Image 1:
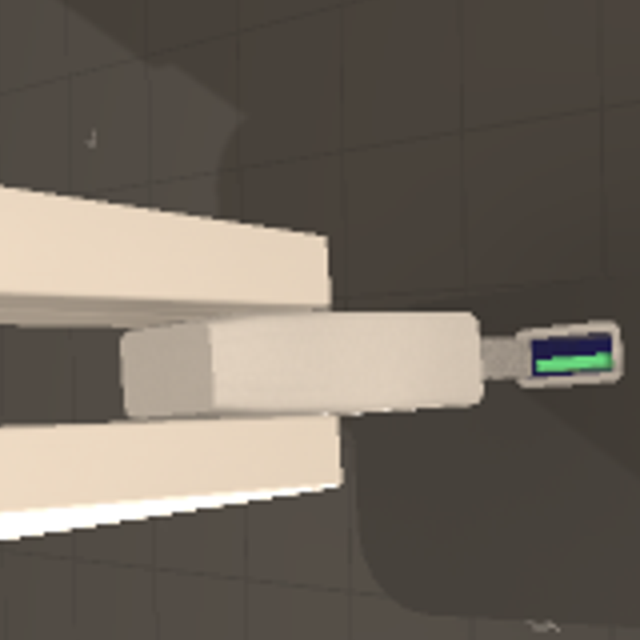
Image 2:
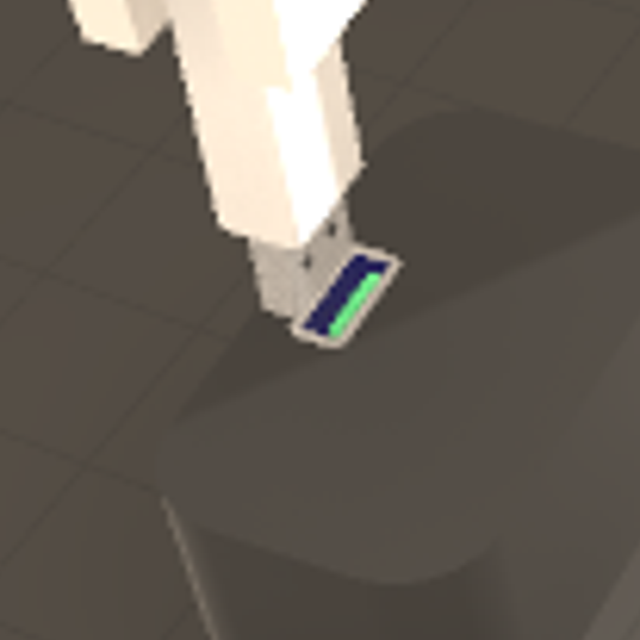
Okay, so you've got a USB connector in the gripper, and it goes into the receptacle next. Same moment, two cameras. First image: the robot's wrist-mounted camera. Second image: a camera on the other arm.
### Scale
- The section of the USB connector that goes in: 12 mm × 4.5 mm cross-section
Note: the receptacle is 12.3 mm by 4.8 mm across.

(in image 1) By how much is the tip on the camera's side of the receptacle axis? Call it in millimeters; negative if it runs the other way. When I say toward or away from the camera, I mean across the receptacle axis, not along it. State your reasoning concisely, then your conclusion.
Image 1: tip at x=488, y=361, receptacle at x=567, y=355
Image 2: tip at x=309, y=278, receptacle at x=345, y=296
Let g be the gap along the axis, d the offset away from image 1's camera, and s the offset downward in image 1
s ≈ 0.7 mm
In image 1 it looks 9.0 mm out along the axis: 0.54 g + 0.84 d = 9.0
In image 2 it looks 2.7 mm out along the axis: 0.71 g - 0.5 d - 0.49 s = 2.7
Solving: g = 8.1 mm, d = 5.5 mm
So: -5.5
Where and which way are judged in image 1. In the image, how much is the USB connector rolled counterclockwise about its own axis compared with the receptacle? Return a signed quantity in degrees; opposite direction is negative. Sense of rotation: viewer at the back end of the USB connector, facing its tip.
1
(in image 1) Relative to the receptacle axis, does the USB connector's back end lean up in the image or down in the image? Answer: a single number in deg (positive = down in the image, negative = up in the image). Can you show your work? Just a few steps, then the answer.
Tip at x=488, y=361
50 mm back along its center line: x=189, y=370
If it were straight, that would be at x=176, y=360
The difference has a component of 8.9 px down in the image
At about 10.55 px/mm, that's 8.9 / 10.55 = 0.8 mm
Its back end leans asin(0.8 / 50) = 1° that way, so its tip points up in the image
So: 1
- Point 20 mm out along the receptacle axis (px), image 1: x=465, y=354
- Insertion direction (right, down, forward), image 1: [0.73, 0.00, 0.69]
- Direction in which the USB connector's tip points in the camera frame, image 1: [0.70, -0.02, 0.71]
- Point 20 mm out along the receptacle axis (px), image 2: x=312, y=165
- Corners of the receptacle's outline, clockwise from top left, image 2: x=354, y=253, x=391, y=263, x=337, y=340, x=299, y=329
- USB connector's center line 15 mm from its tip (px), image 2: x=287, y=175
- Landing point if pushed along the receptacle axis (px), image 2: x=323, y=330
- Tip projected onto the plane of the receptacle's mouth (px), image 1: x=528, y=361
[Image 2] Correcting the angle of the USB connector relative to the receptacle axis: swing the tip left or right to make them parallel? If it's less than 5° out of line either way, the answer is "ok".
ok
